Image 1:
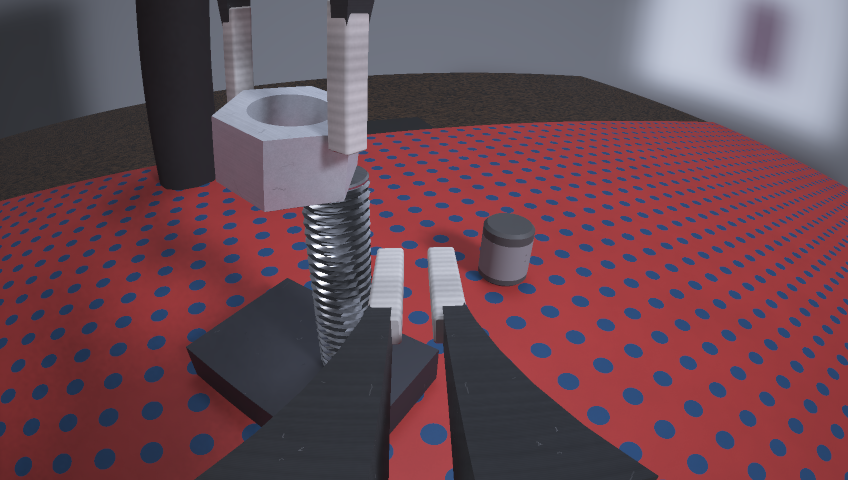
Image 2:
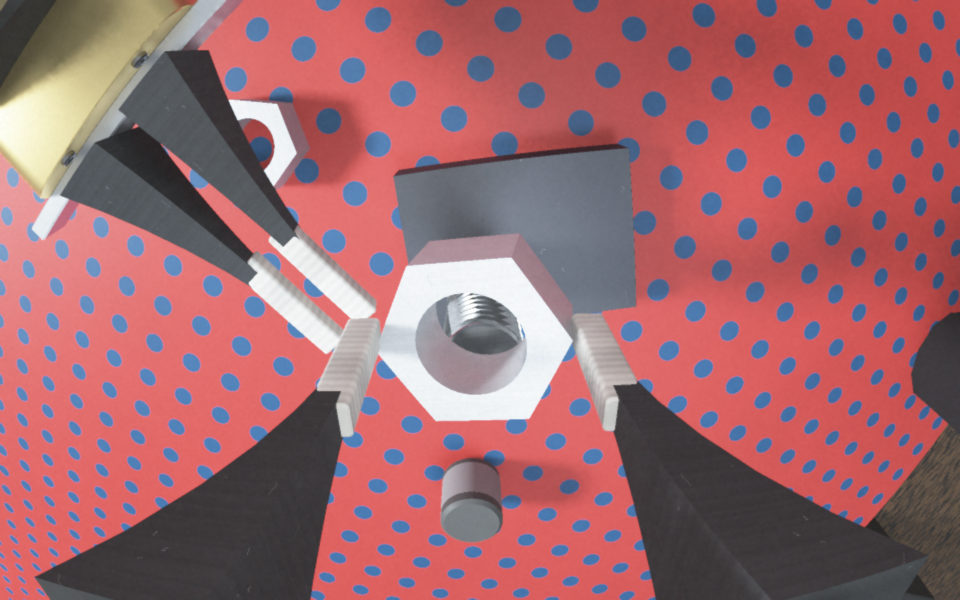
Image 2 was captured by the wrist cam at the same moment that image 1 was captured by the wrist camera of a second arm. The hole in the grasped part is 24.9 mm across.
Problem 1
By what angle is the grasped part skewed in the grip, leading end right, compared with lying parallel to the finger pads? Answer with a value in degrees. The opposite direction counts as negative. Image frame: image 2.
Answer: 10

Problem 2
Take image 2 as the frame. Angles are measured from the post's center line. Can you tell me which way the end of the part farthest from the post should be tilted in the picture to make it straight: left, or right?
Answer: Right

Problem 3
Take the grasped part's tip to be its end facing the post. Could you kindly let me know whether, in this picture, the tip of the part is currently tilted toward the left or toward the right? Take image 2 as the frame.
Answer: The tip is tilted toward the right.

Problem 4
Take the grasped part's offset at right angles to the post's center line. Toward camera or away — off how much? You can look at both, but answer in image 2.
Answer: 17.9 mm toward the camera.

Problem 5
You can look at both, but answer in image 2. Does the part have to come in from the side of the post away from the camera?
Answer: No
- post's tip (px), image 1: (334,174)
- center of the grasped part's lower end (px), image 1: (288,172)
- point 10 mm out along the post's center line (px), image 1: (333,145)
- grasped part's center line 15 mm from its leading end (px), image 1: (290,126)
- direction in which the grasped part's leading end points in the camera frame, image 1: [-0.17, 0.79, 0.59]
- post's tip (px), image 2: (483,362)
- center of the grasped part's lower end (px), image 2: (484,310)
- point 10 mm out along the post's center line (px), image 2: (484,380)
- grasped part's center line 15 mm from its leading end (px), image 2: (474,335)
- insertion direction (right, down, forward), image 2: [-0.03, -0.38, 0.93]
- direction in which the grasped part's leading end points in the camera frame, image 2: [0.14, -0.37, 0.92]
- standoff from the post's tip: 6.2 mm
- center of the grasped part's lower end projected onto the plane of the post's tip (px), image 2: (483,301)
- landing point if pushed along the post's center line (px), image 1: (290,191)
